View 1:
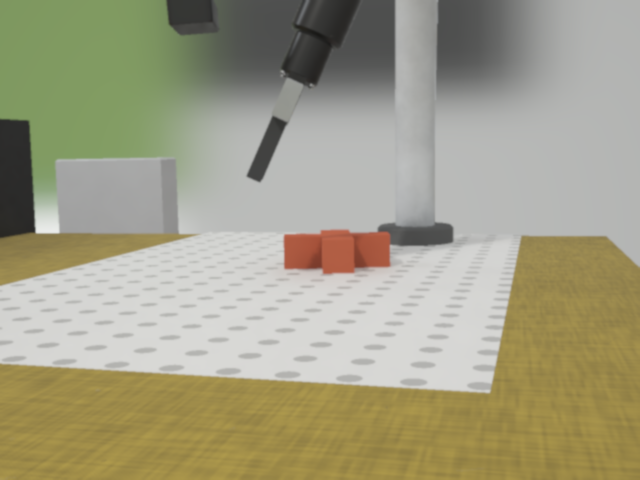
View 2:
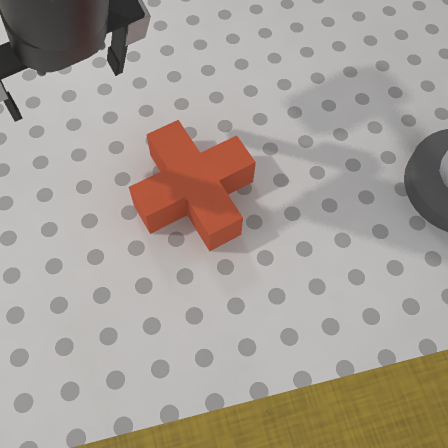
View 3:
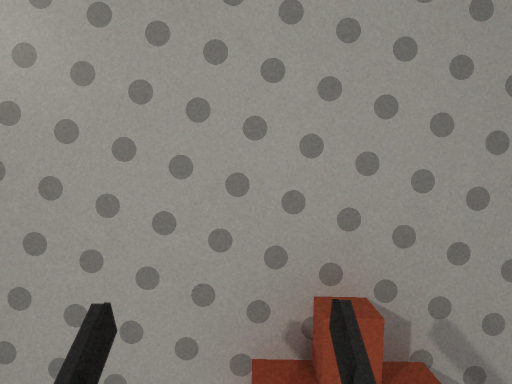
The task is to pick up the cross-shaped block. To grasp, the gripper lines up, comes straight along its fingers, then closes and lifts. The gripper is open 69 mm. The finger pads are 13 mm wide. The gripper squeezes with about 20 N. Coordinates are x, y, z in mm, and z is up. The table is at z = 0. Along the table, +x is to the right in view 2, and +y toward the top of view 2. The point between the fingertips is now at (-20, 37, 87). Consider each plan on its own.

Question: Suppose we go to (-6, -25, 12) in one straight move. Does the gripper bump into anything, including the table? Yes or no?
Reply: Yes

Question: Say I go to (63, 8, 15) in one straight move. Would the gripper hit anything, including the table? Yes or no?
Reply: Yes

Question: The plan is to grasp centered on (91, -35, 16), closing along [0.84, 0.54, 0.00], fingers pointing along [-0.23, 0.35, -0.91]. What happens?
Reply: It's held firmly, and lifts cleanly.
